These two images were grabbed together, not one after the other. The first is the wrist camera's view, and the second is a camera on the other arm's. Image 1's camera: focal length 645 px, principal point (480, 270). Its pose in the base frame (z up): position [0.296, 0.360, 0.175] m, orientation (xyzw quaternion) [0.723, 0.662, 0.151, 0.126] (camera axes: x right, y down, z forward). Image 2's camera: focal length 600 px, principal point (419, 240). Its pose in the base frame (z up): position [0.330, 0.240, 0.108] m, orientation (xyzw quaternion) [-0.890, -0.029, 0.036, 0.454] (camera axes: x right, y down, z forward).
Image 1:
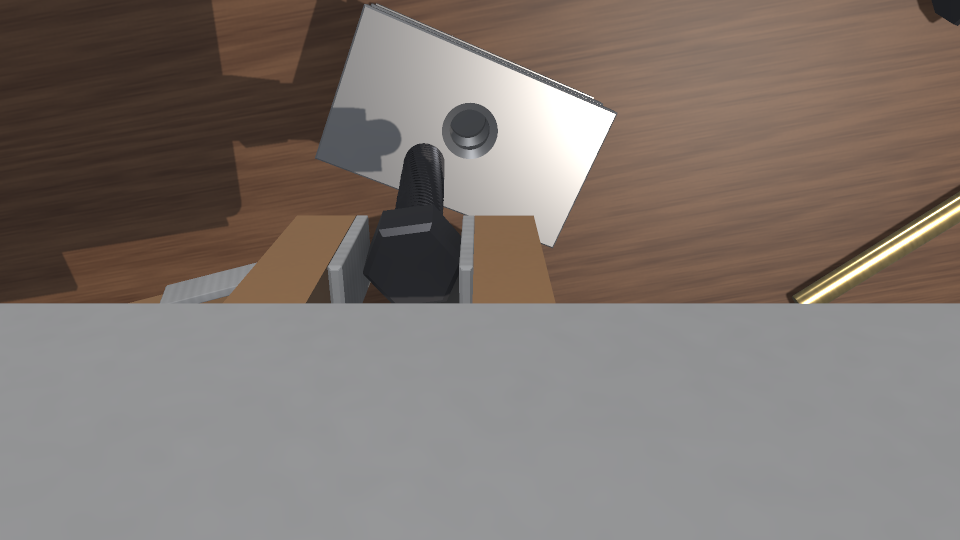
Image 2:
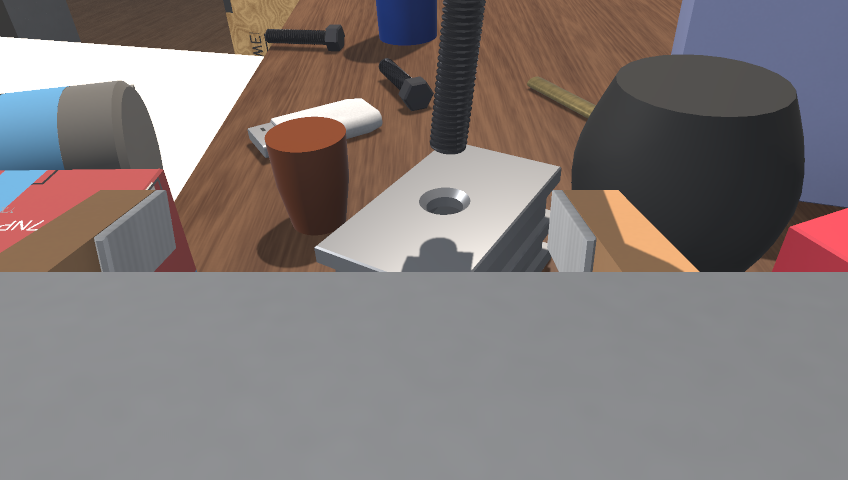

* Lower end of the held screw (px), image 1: (424, 161)
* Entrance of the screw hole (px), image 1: (469, 131)
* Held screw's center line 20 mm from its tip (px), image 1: (420, 202)
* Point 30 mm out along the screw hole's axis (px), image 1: (476, 162)
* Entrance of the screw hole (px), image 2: (444, 200)
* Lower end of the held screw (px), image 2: (447, 146)
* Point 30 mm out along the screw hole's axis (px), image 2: (442, 81)
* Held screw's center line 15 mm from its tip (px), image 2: (455, 77)
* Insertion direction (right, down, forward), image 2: [0.04, 0.81, 0.58]
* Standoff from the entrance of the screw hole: 19.7 mm
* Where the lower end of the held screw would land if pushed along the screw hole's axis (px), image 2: (448, 223)
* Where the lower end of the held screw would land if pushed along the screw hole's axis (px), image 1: (426, 141)

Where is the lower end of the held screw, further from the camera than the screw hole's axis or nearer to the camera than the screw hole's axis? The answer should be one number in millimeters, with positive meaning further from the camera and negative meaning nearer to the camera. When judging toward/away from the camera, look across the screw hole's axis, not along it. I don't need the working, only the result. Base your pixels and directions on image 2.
-9.9

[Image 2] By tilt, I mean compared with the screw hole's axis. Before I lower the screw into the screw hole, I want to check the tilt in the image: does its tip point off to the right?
No

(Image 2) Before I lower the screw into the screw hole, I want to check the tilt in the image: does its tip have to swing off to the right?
Yes

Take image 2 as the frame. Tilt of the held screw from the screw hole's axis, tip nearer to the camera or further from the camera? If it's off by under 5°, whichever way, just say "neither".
neither
